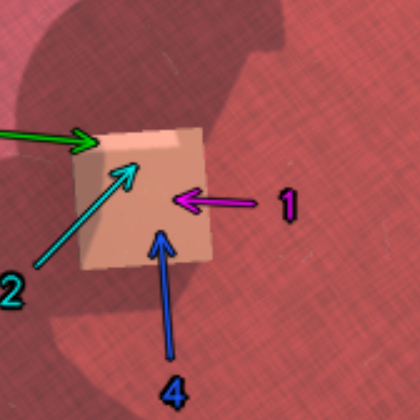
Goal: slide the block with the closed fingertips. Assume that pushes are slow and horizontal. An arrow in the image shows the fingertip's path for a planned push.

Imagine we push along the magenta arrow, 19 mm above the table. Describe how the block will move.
It slides along with almost no turn.
